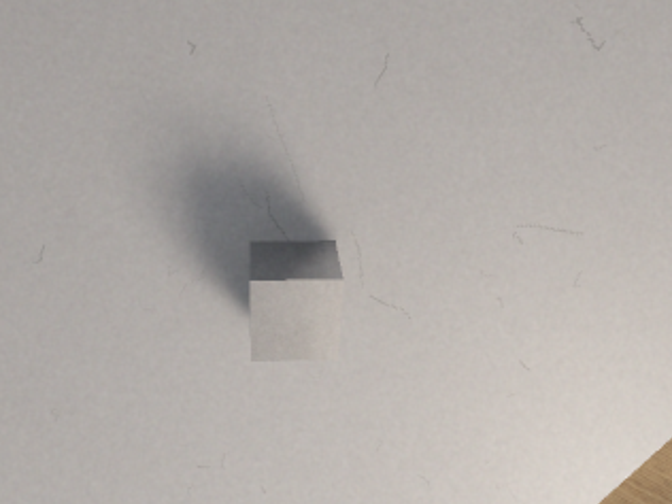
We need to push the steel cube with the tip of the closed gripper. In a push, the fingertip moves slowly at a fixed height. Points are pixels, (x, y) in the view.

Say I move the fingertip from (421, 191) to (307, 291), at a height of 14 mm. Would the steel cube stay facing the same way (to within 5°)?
Yes
